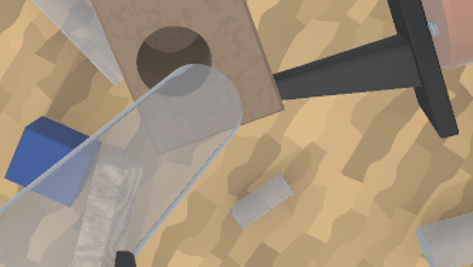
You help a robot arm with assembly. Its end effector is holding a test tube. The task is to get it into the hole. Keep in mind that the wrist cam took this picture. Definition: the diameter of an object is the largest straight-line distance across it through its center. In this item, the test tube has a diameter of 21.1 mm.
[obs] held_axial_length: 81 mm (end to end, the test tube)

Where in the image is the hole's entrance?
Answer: [174, 61]
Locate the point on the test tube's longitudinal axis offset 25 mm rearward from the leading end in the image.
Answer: [158, 147]
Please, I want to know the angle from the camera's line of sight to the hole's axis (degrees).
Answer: 22
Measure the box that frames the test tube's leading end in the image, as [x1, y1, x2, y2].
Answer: [168, 66, 239, 139]
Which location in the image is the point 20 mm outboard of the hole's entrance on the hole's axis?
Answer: [177, 90]
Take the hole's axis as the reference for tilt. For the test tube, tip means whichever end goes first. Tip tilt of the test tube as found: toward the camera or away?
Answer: As found, the tip is tilted 6° away from the camera.
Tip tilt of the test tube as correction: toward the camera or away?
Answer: As correction, the tip should be tilted 6° toward the camera.
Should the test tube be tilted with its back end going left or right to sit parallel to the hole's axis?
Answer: right
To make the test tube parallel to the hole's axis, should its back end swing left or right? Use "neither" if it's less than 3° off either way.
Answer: right
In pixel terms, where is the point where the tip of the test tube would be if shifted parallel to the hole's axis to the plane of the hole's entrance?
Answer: [194, 62]
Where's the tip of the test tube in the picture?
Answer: [202, 103]
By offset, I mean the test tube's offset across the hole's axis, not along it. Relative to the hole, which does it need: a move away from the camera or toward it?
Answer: toward
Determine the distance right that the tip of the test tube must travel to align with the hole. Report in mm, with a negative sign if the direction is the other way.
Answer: -6
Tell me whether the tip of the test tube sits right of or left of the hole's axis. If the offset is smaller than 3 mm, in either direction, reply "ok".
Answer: right
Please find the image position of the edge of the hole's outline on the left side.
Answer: [137, 68]
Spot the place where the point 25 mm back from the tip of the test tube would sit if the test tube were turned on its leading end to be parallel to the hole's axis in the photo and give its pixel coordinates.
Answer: [213, 155]
